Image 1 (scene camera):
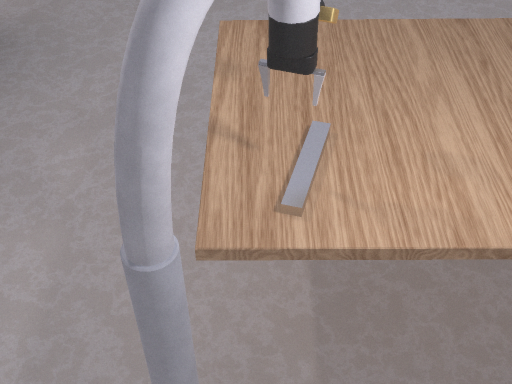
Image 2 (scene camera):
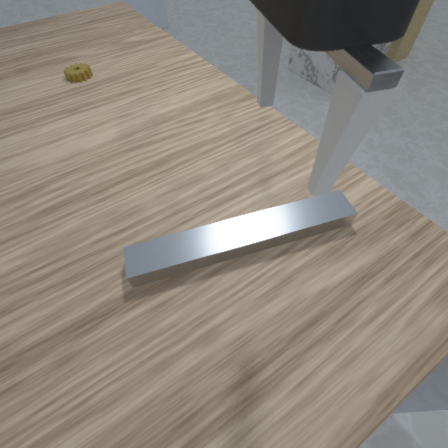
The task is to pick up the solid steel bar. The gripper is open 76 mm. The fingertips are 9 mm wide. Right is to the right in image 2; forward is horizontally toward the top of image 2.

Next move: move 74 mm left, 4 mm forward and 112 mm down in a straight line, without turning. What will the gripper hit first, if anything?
Nothing
